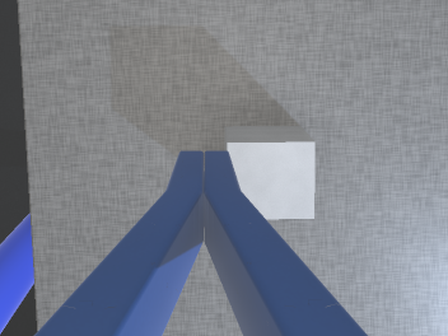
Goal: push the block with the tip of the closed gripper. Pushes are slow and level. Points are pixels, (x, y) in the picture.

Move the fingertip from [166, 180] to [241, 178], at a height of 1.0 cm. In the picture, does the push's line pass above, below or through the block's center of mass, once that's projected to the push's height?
Below it

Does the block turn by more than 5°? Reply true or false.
true
